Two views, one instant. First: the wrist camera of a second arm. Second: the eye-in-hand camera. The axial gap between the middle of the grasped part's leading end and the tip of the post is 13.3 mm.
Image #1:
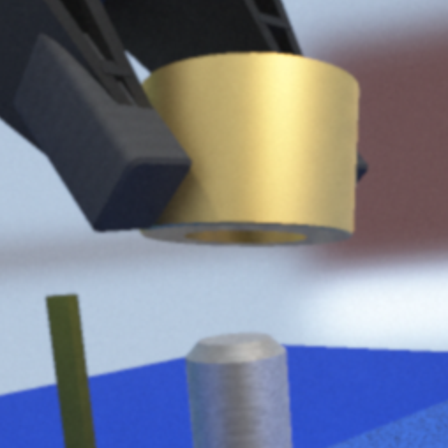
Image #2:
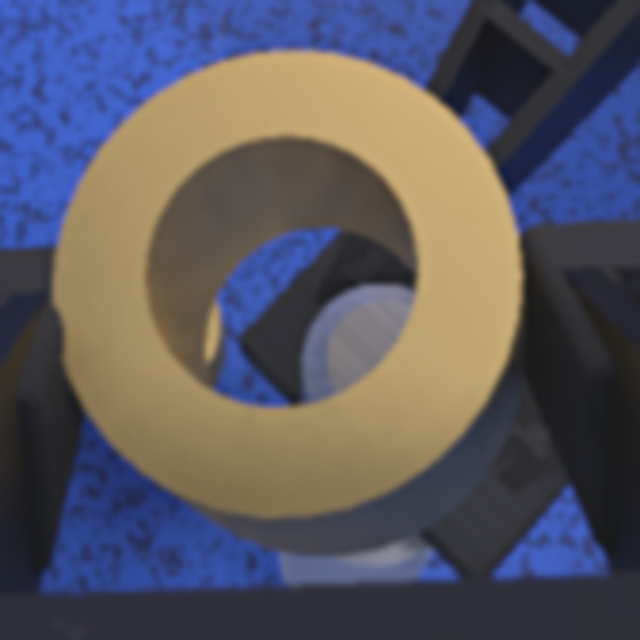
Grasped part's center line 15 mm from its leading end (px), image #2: (289, 284)
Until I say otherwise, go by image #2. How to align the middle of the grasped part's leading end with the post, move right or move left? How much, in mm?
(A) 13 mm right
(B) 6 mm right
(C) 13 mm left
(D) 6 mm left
B
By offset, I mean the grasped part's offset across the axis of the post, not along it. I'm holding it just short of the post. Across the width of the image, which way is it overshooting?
To the left.
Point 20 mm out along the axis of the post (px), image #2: (401, 290)
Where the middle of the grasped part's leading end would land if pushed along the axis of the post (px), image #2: (319, 383)
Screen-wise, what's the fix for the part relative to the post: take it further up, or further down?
Take it further up on the screen.
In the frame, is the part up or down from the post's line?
It's down from the line in the frame.
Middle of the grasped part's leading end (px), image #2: (320, 341)
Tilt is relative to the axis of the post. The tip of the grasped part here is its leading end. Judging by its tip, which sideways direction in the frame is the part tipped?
Right
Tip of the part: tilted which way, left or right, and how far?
8° to the right
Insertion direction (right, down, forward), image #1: [0.08, 0.97, 0.21]
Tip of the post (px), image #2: (387, 360)
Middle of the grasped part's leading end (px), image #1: (245, 237)
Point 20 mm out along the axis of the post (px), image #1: (222, 186)
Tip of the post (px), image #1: (234, 338)
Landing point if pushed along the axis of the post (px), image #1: (251, 331)
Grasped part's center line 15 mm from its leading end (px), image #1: (247, 126)
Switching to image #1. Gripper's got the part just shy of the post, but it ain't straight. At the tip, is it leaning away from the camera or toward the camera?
Toward
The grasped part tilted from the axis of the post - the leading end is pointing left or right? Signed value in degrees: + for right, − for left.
-5
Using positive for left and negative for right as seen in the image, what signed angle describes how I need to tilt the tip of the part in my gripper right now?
-5°
